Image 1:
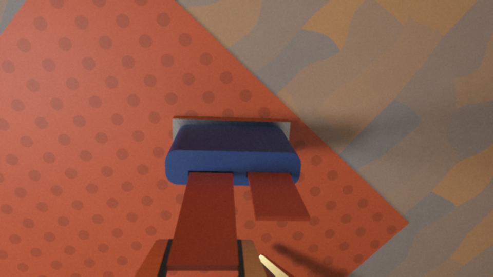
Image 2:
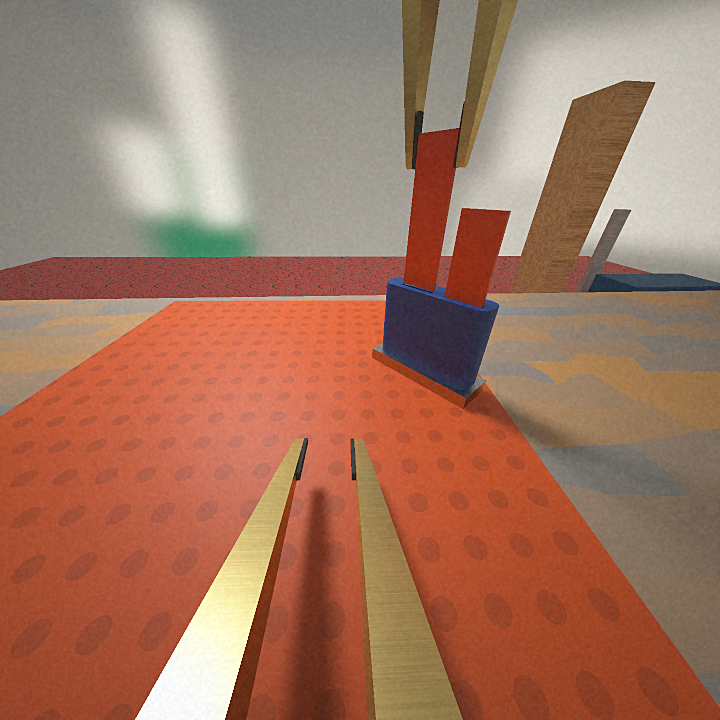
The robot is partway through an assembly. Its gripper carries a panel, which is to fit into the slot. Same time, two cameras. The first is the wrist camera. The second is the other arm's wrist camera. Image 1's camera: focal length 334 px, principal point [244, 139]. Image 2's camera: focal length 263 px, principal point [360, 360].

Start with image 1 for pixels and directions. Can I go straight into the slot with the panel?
Yes. It's lined up and straight, so push it straight in.
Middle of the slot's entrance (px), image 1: [211, 174]
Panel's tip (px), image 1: [211, 174]
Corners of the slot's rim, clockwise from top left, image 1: [189, 171], [232, 172], [232, 177], [189, 176]
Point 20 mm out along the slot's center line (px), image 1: [209, 187]
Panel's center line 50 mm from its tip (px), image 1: [207, 212]
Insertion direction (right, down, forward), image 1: [-0.06, -0.30, 0.95]
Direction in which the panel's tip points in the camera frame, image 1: [-0.06, -0.30, 0.95]
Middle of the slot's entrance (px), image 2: [417, 288]
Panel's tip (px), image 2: [418, 286]
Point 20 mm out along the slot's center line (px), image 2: [421, 261]
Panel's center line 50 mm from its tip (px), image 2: [428, 214]
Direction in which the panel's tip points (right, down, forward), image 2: [-0.01, 0.84, 0.55]
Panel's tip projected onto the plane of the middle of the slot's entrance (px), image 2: [418, 288]
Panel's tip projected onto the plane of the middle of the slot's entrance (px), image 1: [211, 173]
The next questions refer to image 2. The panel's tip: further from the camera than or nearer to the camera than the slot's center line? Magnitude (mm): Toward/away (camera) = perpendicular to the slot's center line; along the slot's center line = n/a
0 mm
